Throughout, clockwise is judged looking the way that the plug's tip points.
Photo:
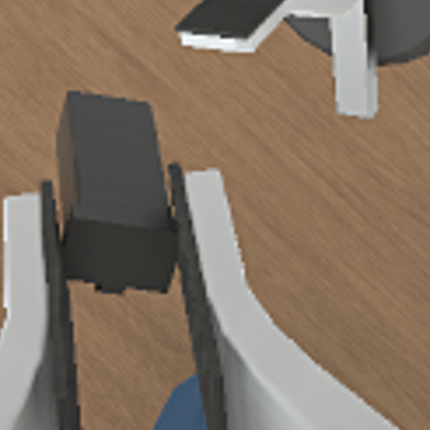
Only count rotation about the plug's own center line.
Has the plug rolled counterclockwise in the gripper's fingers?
no

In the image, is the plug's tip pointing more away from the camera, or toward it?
away
